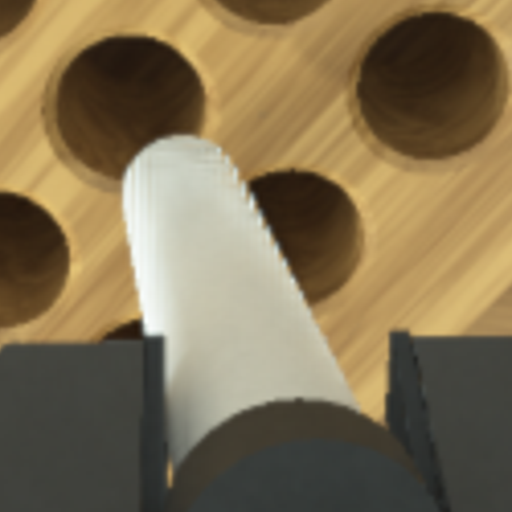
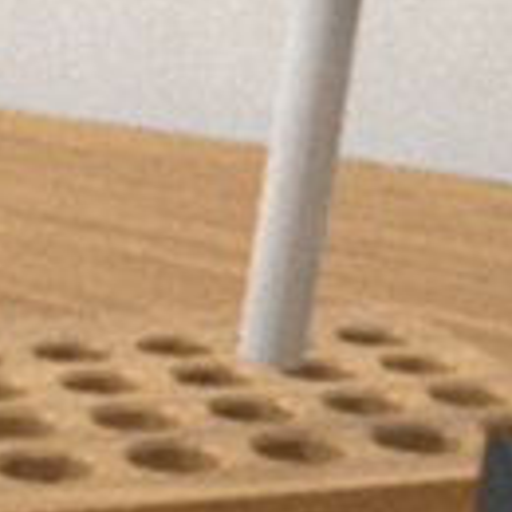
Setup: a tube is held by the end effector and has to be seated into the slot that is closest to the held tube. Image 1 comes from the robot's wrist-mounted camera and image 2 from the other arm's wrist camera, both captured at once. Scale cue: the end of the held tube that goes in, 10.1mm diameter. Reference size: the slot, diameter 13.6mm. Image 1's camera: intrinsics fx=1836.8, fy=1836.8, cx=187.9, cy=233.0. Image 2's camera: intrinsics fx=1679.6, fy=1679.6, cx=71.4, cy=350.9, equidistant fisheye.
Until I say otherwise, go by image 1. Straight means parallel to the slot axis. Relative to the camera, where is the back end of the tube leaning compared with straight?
Toward the camera
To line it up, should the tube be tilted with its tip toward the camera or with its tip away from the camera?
Tilt it 6.8° with its tip toward the camera.
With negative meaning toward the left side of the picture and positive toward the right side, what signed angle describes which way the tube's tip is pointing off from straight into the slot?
-3.6°
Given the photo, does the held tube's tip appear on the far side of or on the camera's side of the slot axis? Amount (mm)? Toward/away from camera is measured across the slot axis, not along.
4 mm to the far side
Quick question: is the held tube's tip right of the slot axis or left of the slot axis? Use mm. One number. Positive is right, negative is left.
5
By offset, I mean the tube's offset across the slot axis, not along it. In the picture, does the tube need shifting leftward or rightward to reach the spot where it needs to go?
It needs shifting leftward.
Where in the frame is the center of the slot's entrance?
(130, 111)
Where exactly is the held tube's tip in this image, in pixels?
(181, 192)
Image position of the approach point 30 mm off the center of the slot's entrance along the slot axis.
(121, 225)
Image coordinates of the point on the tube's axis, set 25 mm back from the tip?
(206, 264)
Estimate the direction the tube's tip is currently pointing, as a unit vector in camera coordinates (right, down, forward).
[-0.07, -0.23, 0.97]
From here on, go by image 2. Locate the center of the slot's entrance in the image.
(254, 408)
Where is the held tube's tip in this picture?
(270, 362)
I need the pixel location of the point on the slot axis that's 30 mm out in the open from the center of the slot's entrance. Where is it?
(264, 217)
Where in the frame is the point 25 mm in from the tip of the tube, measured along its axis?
(297, 197)
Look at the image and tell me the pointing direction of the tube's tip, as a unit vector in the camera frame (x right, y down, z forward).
[-0.14, 0.97, 0.21]
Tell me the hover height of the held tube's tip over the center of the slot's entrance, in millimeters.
9
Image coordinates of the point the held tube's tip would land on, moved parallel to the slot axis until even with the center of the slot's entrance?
(267, 420)
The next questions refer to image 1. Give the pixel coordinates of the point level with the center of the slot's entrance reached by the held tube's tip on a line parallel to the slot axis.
(181, 159)
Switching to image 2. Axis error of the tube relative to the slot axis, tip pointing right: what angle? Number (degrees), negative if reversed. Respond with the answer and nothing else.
-6.4
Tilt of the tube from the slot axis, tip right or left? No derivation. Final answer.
left
